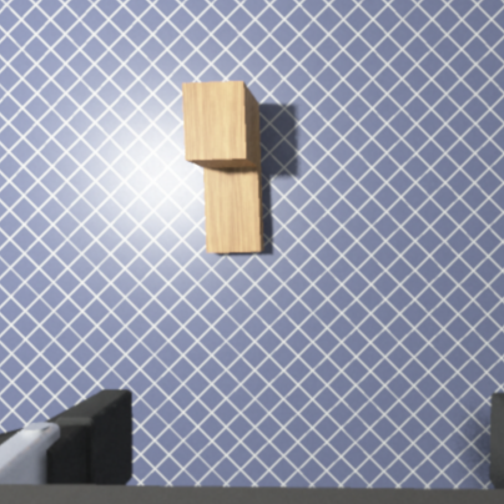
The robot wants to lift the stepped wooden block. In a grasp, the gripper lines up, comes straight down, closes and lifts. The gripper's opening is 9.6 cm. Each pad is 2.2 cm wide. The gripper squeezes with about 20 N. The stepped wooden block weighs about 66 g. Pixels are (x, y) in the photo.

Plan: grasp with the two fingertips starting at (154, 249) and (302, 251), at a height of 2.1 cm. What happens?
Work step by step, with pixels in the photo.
Way in: clear.
Between the pads: nothing. They close 0.7 cm short of it.
Answer: The fingers miss it, and close on air.
